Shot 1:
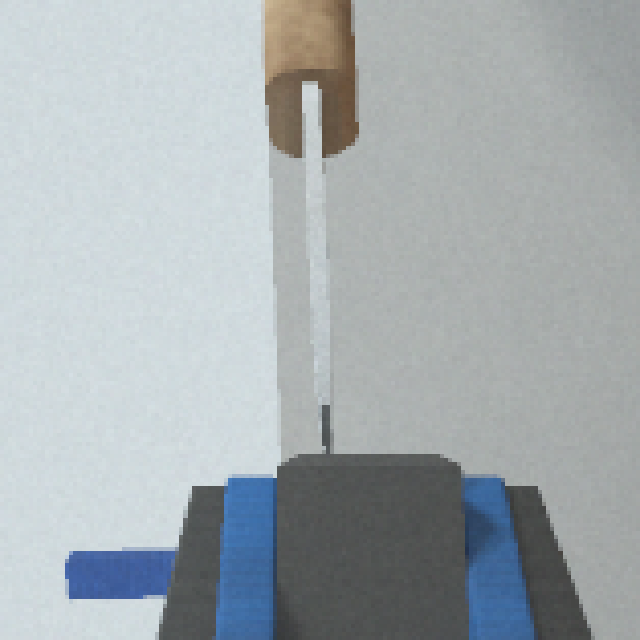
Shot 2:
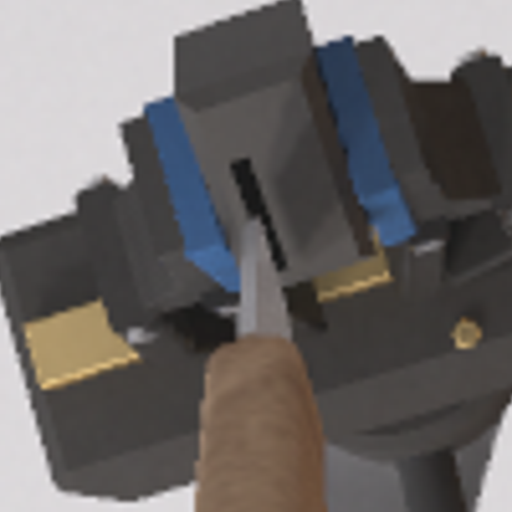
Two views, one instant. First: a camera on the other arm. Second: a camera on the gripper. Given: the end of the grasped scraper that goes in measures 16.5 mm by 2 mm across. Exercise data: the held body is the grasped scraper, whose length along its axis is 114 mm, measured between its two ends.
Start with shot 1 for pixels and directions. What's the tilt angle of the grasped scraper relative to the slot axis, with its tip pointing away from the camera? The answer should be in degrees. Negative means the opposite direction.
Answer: -4

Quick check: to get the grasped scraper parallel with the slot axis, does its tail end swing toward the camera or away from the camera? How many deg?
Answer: 4° toward

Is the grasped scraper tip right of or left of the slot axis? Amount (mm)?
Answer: 0.2 mm left

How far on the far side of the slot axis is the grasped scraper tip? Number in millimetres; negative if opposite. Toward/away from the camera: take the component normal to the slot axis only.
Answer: -4.6

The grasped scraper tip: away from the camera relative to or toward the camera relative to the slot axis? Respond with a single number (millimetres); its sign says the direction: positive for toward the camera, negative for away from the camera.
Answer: 4.6

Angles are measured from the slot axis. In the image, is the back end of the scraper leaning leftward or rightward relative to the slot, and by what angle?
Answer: Leftward, 2°
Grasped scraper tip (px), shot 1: (326, 431)
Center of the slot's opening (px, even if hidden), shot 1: (329, 485)
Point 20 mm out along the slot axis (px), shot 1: (327, 324)
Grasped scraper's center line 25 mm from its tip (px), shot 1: (317, 240)
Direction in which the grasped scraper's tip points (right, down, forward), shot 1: [0.03, 0.88, -0.47]
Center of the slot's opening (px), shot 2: (259, 216)
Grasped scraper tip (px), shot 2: (269, 261)
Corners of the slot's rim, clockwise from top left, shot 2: (228, 163), (248, 156), (289, 268), (269, 274)
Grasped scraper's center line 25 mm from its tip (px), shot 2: (267, 337)
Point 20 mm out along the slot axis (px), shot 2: (265, 280)
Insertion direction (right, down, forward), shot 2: [-0.01, -0.51, 0.86]
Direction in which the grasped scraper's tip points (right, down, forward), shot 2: [0.04, -0.47, 0.88]
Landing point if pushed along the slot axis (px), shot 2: (267, 246)
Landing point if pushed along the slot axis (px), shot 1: (326, 471)

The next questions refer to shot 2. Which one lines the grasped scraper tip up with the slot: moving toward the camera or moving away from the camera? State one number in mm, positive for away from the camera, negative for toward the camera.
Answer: -4.6

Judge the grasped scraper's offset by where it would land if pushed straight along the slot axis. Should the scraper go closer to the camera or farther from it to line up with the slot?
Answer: Closer

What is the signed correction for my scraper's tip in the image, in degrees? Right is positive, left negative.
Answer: -3°

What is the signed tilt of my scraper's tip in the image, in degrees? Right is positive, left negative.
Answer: 3°

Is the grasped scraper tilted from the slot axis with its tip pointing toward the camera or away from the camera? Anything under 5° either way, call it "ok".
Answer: ok

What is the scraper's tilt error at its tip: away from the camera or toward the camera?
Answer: The tip is off by 3° away from the camera.
